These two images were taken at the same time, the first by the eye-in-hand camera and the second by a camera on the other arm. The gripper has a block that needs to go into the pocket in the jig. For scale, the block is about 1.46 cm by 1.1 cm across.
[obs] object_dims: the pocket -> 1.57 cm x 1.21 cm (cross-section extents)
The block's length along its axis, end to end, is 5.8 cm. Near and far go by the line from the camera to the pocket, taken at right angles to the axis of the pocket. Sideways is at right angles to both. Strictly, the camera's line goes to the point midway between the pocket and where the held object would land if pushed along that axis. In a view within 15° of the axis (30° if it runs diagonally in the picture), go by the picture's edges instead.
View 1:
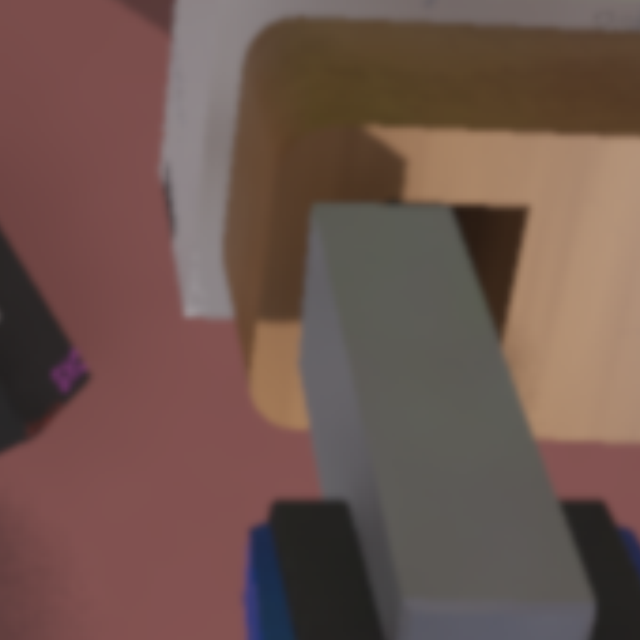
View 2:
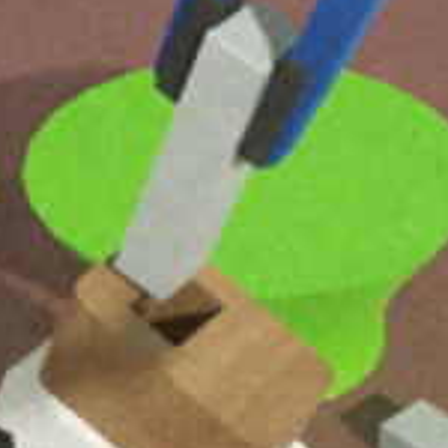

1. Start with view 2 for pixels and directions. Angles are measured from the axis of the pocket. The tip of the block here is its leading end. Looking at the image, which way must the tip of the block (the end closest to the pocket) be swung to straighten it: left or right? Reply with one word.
left

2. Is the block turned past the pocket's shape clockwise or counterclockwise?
counterclockwise

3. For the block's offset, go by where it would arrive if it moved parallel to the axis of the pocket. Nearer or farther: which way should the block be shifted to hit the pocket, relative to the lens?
Nearer

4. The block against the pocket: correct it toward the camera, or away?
toward the camera

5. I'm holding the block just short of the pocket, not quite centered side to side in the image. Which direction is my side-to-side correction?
Rightward.

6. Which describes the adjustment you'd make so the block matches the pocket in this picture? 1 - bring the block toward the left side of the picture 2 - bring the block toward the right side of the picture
2

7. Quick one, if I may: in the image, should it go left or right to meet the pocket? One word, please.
right
